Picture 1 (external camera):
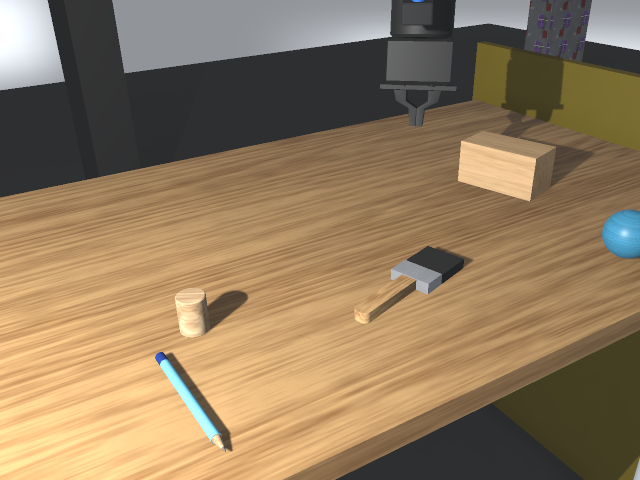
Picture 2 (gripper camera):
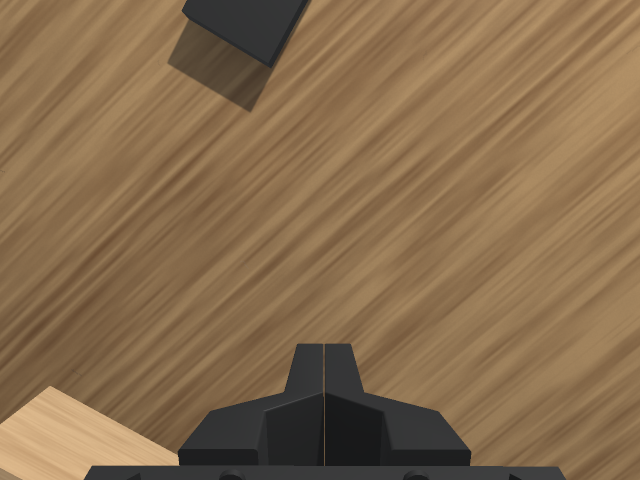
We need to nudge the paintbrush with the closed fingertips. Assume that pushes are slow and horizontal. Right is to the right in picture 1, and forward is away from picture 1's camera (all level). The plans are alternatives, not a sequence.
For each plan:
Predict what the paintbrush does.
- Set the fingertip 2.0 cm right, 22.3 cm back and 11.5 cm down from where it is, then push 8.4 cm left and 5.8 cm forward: It slides, and turns clockwise by about 50° (seen from above).
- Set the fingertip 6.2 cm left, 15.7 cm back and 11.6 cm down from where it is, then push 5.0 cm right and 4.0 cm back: It slides, and turns counterclockwise by about 30° (seen from above).
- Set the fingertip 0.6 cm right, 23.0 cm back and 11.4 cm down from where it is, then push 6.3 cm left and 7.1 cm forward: It slides, and turns clockwise by about 35° (seen from above).
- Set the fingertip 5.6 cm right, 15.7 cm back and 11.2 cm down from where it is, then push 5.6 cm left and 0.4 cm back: It slides, and turns counterclockwise by about 20° (seen from above).
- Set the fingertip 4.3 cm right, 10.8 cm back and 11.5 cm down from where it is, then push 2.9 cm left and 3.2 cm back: It slides along with almost no turn.
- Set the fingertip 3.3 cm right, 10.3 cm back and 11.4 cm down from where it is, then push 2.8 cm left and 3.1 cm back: It slides along with almost no turn.
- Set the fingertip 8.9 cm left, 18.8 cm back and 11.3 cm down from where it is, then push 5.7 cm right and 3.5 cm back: It slides, and turns counterclockwise by about 30° (seen from above).
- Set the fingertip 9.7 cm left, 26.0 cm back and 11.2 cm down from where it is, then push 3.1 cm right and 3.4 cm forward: It slides along with almost no turn.
